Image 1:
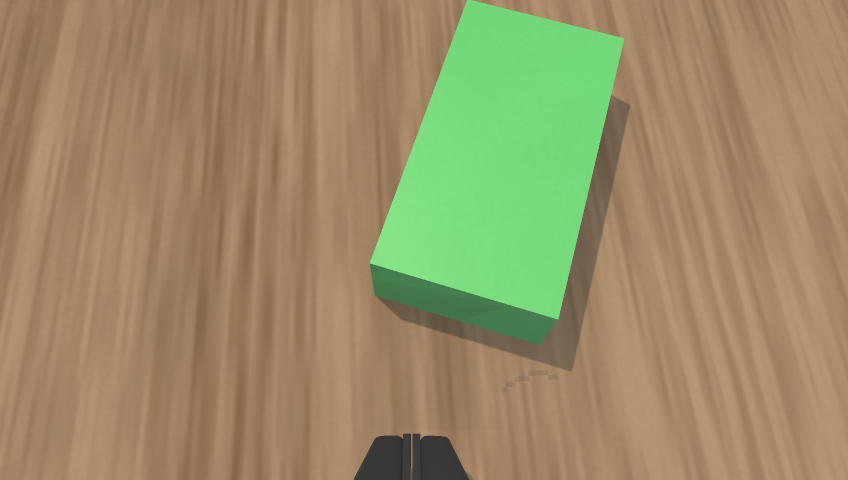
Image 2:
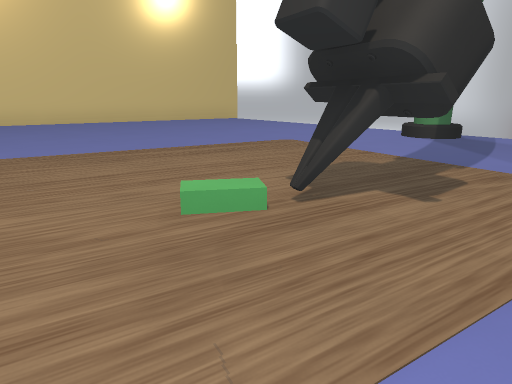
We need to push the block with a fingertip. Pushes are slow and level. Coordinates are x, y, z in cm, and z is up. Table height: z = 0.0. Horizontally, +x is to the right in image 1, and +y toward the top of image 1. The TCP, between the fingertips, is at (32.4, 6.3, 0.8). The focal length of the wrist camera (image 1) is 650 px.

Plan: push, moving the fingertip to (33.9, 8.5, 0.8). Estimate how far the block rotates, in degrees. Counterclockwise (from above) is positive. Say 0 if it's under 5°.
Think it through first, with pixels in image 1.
The push goes from (411, 448) to (526, 274).
In image 1, it goes mostly up.
The center of mass is at (501, 164). Projected to the push's height, it's at (503, 157).
The push's line passes right of the center of mass.
Pushing up, right of the center of mass, turns it counterclockwise.
Answer: 11
